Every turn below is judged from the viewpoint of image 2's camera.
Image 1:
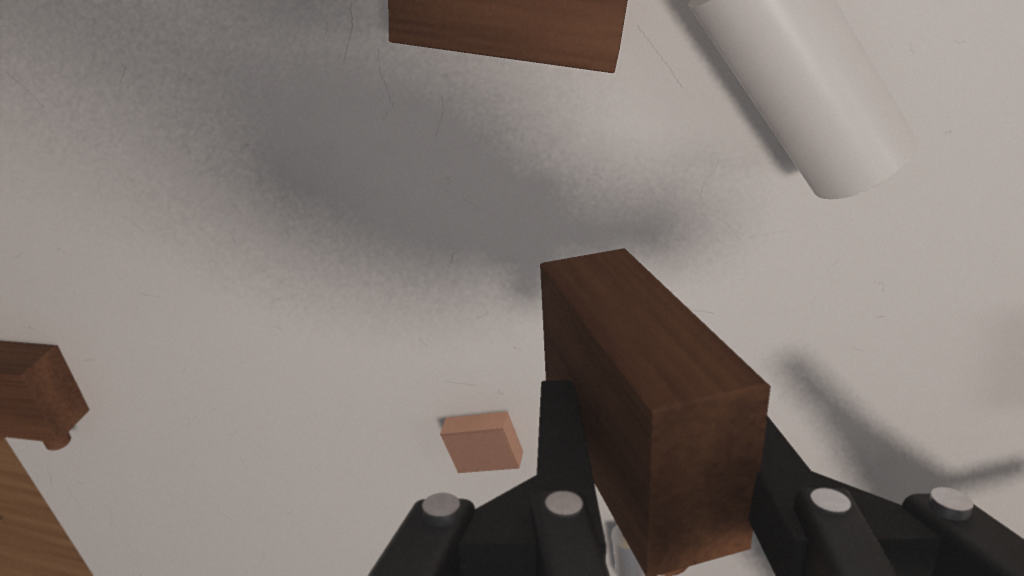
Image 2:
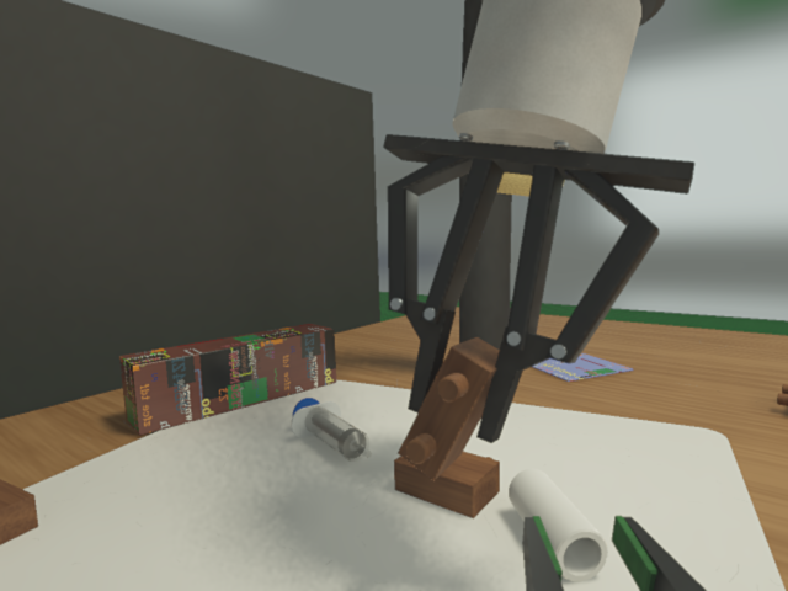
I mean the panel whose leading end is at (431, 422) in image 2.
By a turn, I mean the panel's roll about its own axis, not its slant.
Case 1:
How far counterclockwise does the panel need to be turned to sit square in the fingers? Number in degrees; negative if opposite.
15
